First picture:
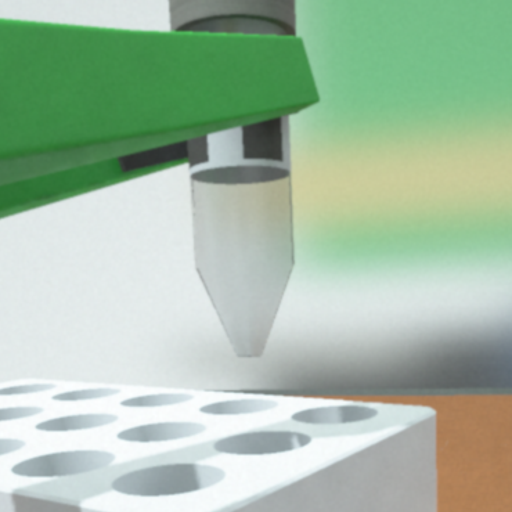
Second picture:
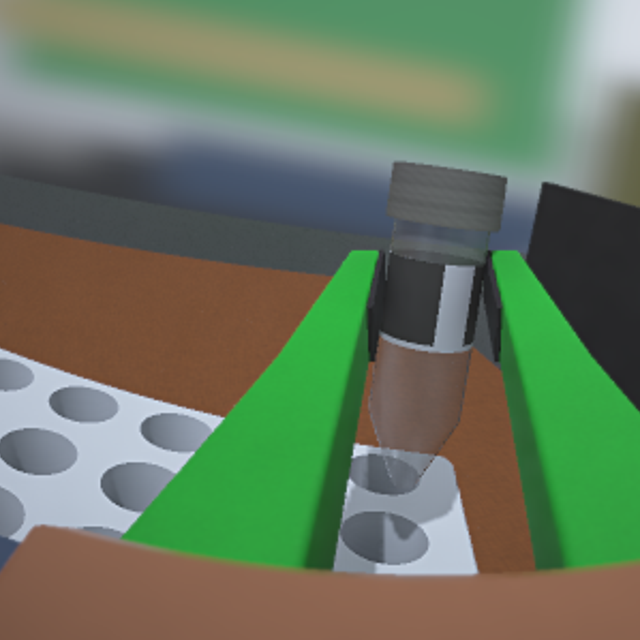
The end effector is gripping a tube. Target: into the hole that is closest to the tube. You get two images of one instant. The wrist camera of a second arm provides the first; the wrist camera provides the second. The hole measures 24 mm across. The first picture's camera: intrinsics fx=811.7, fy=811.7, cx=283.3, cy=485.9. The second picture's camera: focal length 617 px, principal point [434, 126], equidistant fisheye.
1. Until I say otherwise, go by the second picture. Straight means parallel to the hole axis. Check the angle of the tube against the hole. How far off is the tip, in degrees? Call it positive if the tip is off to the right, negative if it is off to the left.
+3°
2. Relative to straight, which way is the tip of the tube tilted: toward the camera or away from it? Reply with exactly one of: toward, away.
toward
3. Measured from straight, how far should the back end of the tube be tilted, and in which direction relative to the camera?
5°, toward the camera
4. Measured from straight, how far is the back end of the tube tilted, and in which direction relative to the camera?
5°, away from the camera
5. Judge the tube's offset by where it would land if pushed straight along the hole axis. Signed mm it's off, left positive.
-1.6 mm
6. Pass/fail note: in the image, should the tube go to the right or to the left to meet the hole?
To the left
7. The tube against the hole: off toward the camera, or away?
toward the camera
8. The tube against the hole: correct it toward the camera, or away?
away
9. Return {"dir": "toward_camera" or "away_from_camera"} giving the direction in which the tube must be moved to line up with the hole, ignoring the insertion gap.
{"dir": "away_from_camera"}
